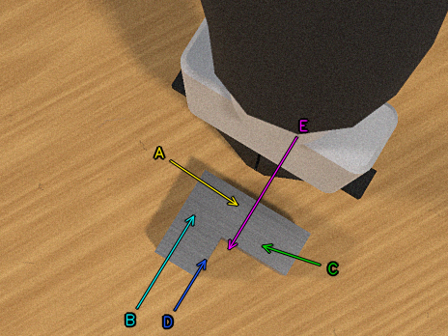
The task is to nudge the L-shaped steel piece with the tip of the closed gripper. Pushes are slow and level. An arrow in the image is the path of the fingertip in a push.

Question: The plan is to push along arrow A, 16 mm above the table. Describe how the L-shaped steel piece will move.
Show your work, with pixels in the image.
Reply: The push goes from (170, 160) to (236, 204).
In the image, it goes mostly right.
The center of mass is at (228, 230).
The push's line passes above the center of mass.
Pushing right, above the center of mass, turns it clockwise.
Answer: It slides, and turns clockwise by about 25° (seen from above).
